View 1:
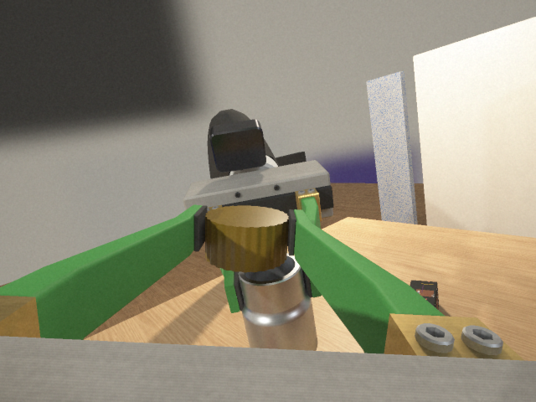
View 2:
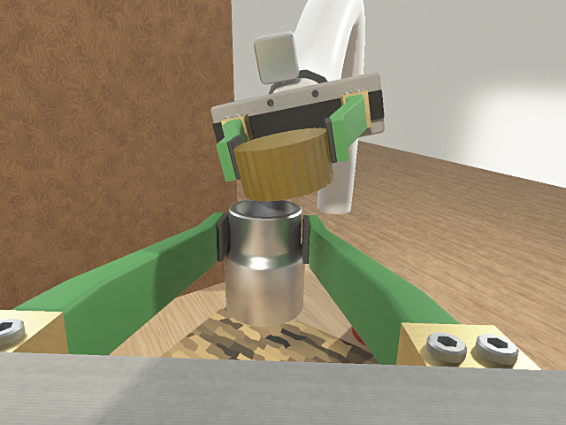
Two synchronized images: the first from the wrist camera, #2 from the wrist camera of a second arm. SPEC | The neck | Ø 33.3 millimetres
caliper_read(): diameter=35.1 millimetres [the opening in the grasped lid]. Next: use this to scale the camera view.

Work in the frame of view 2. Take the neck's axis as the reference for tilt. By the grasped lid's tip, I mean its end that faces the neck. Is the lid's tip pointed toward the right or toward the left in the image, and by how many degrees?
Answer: Toward the right, 13°

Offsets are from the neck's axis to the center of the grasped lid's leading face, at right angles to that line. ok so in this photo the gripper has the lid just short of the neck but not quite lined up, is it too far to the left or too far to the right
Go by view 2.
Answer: too far to the right

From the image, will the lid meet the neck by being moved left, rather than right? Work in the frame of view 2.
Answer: Yes

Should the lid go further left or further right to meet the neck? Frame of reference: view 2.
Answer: left

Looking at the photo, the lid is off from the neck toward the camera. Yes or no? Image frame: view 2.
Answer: No

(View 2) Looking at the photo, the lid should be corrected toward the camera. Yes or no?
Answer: Yes

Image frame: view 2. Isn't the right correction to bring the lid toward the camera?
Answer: Yes

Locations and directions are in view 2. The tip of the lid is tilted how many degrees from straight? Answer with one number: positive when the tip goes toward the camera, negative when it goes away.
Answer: -4°

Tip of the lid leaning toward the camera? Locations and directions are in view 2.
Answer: No
